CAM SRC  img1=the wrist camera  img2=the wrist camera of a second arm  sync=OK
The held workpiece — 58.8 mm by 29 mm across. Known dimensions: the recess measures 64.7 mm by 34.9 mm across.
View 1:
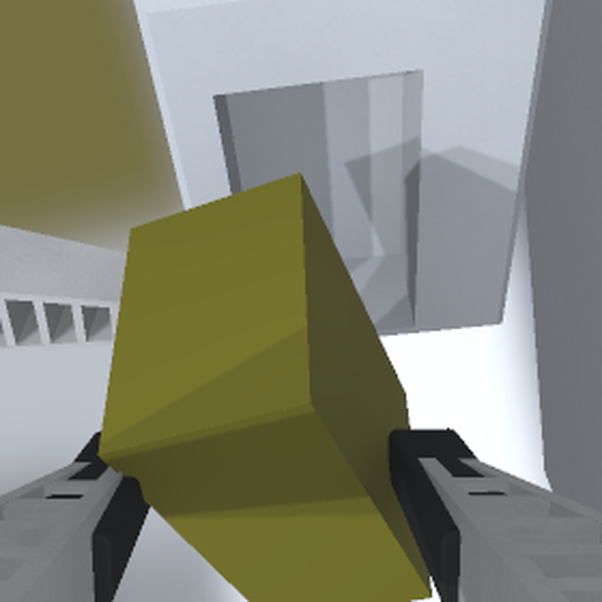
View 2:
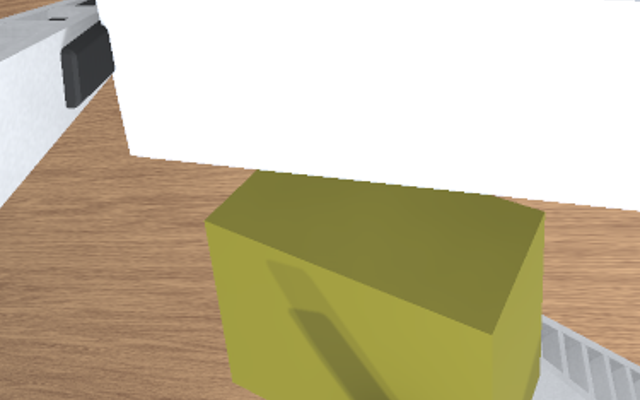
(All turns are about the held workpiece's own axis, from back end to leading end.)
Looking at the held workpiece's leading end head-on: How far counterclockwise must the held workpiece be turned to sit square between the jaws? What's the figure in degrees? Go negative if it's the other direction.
22
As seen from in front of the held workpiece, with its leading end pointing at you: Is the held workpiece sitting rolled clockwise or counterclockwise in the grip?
Clockwise
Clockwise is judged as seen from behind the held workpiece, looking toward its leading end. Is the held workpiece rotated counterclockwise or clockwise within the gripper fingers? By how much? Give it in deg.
Counterclockwise, 22°
